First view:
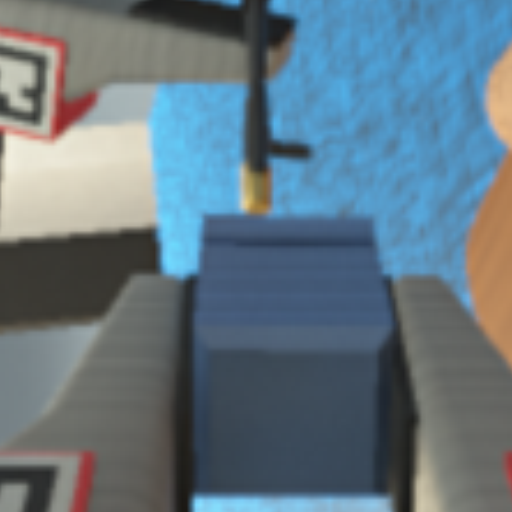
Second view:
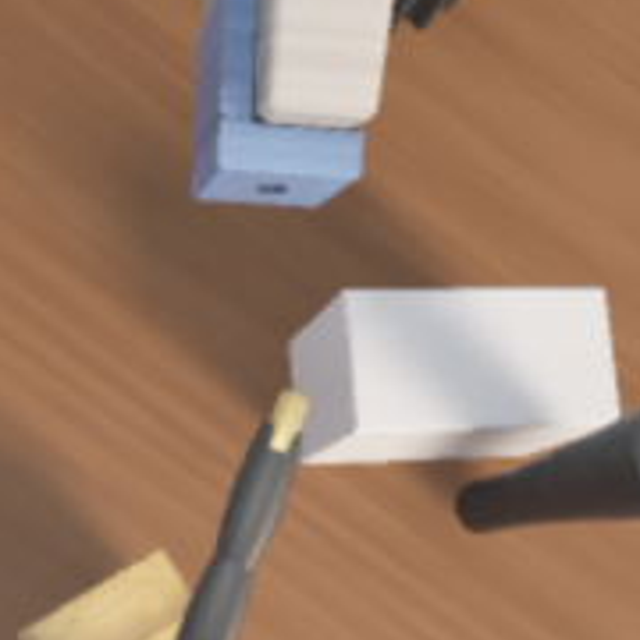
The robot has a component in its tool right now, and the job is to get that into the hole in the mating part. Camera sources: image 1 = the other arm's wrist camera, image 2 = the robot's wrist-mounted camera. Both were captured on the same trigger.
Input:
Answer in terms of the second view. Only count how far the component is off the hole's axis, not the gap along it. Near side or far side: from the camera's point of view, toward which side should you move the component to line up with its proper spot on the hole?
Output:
Far side

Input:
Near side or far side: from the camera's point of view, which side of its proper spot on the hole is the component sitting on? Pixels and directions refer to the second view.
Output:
Near side

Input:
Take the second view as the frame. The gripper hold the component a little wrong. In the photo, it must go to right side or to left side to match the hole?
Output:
Left side

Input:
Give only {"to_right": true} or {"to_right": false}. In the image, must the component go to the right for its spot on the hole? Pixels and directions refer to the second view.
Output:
{"to_right": false}

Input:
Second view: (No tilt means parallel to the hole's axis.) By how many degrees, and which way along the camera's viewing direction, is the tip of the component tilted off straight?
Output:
5° away from the camera
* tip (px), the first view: [257, 209]
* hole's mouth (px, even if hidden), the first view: [286, 290]
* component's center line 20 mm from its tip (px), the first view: [256, 107]
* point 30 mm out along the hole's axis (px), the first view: [280, 173]
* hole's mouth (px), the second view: [271, 189]
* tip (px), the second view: [296, 393]
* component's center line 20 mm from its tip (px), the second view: [243, 537]
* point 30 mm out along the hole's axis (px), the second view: [262, 417]
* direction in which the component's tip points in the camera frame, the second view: [0.34, -0.94, 0.00]
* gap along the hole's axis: 0.027 m
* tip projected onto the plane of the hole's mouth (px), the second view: [304, 185]
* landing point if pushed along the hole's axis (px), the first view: [258, 319]

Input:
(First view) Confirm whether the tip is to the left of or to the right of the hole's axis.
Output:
left
